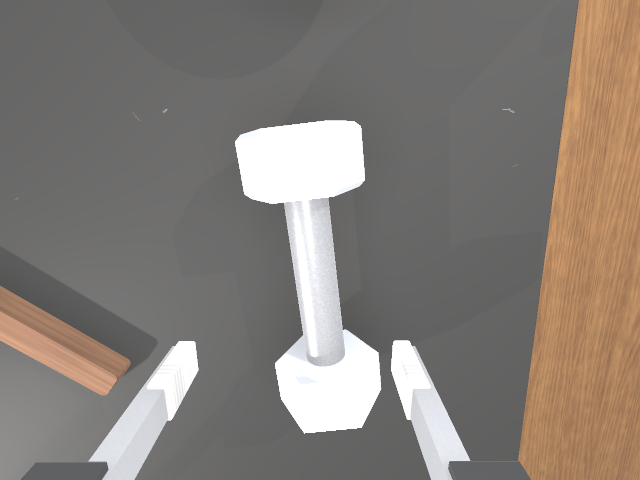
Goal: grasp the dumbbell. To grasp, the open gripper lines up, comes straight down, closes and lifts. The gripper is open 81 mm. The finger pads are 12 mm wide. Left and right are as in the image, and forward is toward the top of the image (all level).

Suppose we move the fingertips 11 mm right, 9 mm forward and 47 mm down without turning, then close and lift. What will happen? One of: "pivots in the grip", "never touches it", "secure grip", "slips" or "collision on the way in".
slips

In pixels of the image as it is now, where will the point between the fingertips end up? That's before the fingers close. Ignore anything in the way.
[320, 288]

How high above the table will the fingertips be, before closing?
37 mm

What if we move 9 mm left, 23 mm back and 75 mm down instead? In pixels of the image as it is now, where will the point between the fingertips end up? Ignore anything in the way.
[289, 315]

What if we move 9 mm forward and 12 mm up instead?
[291, 354]

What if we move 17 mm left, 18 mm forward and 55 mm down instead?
[269, 267]

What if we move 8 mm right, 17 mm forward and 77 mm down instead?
[316, 256]
